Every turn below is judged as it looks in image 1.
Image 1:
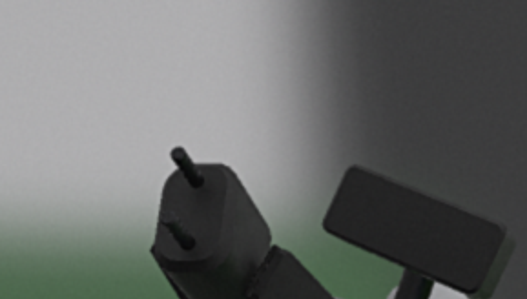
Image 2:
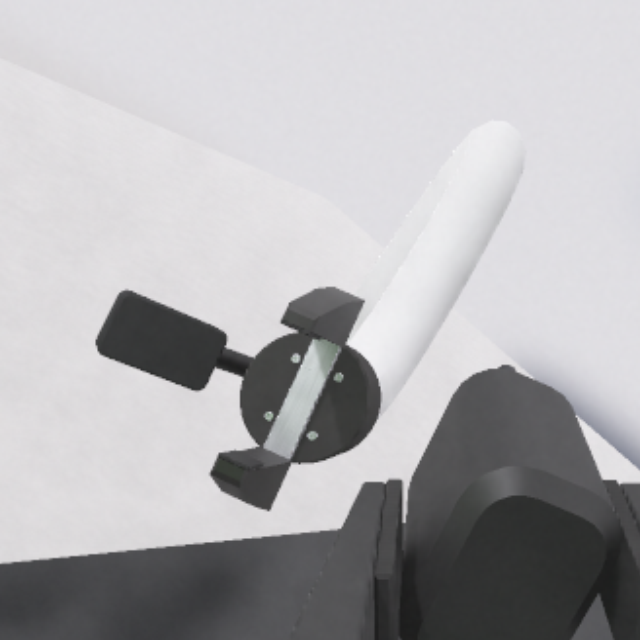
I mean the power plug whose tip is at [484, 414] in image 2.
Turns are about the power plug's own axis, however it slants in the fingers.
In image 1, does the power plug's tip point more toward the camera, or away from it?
Toward
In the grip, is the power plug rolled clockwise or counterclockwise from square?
Counterclockwise
